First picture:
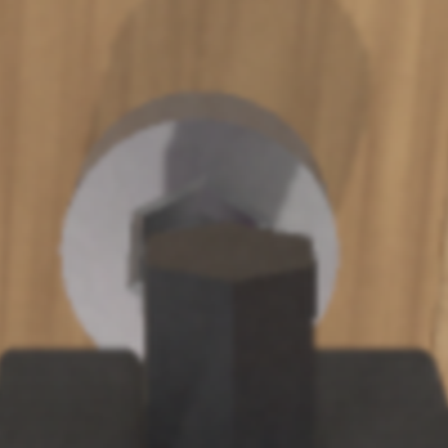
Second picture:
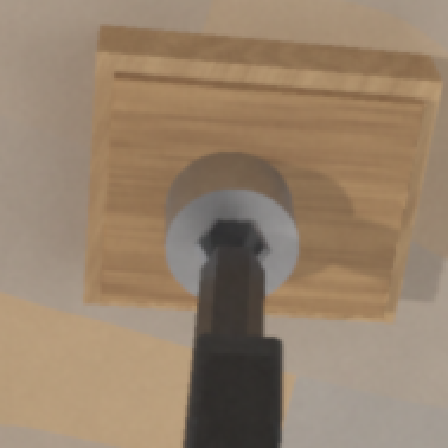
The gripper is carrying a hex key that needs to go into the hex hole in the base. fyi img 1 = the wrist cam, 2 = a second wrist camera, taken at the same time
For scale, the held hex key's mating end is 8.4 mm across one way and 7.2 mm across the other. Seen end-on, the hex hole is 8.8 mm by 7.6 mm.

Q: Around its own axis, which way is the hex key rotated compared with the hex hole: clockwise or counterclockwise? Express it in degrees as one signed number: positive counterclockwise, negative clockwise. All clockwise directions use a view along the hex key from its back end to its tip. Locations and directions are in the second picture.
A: 4

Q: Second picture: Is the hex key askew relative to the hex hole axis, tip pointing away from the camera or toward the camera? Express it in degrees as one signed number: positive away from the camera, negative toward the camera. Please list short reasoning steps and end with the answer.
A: If it were straight, the hex key would be seen about 31° from end-on
It's seen about 33° from end-on
Its back end leans 33 - 31 = 2° away from the camera, so its tip points toward the camera
Answer: -2

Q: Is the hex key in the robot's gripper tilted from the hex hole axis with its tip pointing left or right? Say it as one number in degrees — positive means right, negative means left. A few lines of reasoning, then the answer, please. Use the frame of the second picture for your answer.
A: Tip at (233, 267)
10 mm back along its center line: (230, 311)
If it were straight, that would be at (237, 309)
The difference has a component of 6.6 px left
At about 8.13 px/mm, that's 6.6 / 8.13 = 0.8 mm
Its back end leans asin(0.8 / 10) = 5° that way, so its tip points right
Answer: 5
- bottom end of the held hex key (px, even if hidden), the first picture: (200, 273)
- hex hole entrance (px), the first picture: (199, 255)
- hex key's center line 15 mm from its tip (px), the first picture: (207, 356)
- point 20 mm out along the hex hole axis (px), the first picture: (197, 335)
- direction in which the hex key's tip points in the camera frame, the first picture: [0.00, -0.31, 0.95]
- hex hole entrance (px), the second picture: (232, 248)
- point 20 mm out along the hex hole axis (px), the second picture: (239, 332)
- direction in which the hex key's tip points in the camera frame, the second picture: [0.00, -0.55, 0.83]
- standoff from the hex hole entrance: 4.8 mm
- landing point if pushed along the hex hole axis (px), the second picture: (231, 249)
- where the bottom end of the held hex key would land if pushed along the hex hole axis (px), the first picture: (200, 256)

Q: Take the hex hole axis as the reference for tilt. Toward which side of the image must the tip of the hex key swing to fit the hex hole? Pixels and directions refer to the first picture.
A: Right

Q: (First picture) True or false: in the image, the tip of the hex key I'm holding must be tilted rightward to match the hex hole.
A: True

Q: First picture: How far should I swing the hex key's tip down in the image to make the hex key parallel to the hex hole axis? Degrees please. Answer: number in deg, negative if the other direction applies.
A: 5
